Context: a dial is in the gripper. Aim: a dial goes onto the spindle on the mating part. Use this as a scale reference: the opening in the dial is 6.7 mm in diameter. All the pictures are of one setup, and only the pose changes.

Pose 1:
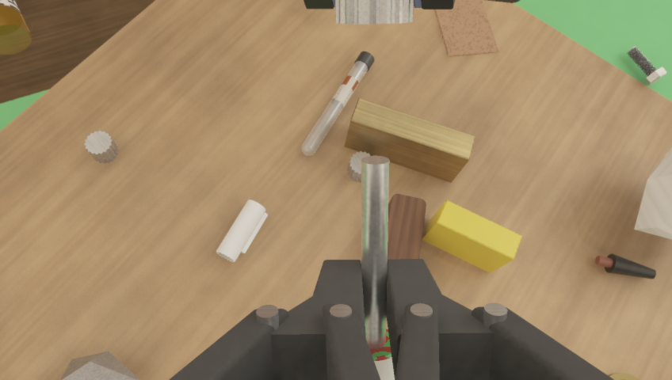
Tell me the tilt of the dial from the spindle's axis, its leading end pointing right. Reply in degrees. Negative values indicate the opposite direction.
0

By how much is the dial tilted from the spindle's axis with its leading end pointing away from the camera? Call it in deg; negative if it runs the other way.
-2

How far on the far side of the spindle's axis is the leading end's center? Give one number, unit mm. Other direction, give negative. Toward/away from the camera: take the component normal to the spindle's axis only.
-1.8
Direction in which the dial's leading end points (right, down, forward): [0.02, 0.94, 0.34]

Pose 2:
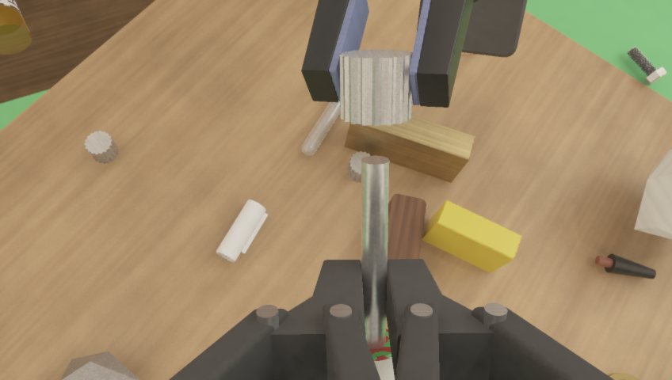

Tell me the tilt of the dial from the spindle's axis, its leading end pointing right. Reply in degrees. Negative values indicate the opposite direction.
0

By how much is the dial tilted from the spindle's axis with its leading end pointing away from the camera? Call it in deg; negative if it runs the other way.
0

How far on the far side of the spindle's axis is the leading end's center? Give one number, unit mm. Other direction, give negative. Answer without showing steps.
-0.1
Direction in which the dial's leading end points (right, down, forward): [0.02, 0.93, 0.37]

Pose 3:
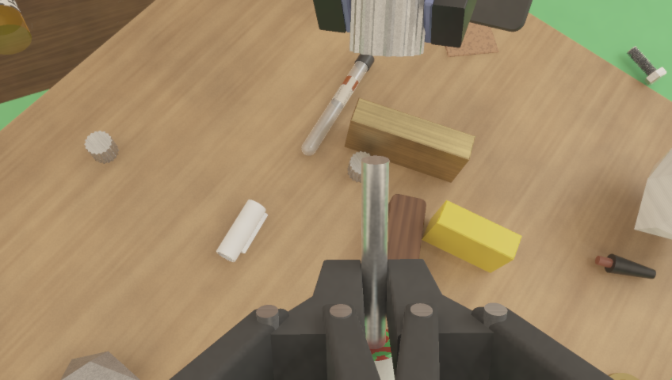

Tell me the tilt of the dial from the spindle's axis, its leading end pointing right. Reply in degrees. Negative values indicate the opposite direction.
-3

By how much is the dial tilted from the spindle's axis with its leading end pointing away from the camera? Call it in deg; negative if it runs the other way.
1

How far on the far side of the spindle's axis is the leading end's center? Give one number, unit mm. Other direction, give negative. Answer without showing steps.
0.6
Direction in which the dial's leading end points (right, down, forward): [-0.03, 0.92, 0.38]

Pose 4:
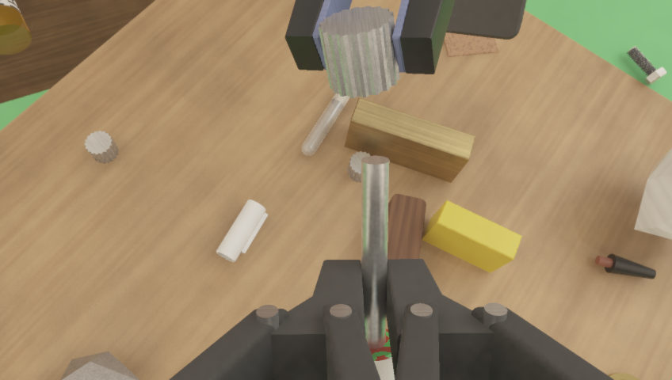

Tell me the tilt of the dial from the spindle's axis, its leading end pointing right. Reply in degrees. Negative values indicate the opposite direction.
8

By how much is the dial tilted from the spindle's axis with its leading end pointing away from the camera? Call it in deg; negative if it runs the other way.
17

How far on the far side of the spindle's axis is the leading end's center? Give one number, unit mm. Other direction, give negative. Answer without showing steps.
2.9
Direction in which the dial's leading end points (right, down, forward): [0.17, 0.78, 0.61]

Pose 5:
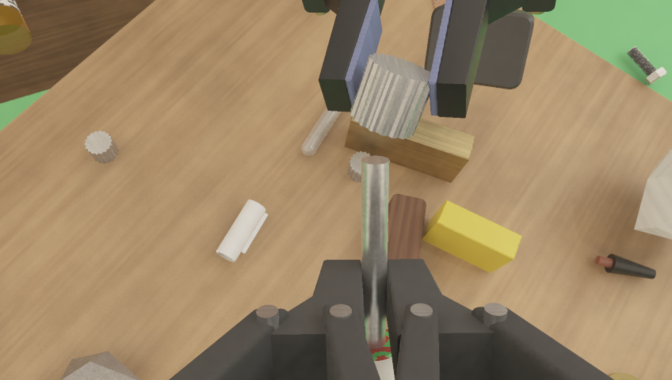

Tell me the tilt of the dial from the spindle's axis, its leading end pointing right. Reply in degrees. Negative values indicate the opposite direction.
-19

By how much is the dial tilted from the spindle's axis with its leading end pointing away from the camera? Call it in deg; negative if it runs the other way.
7

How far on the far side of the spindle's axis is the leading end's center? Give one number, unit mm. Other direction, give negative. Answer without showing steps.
5.5
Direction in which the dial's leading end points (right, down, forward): [-0.29, 0.83, 0.48]

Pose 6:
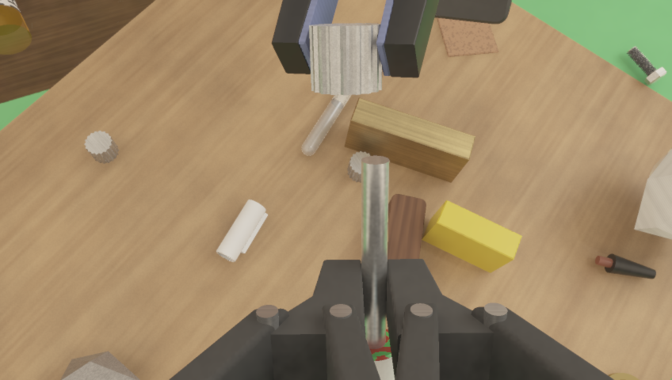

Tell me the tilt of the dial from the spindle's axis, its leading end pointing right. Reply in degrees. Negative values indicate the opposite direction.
0

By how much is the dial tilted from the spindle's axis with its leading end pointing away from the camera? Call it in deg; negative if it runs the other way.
-2

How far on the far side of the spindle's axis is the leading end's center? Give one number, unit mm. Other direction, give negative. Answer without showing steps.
2.2
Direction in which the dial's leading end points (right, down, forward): [0.02, 0.94, 0.34]
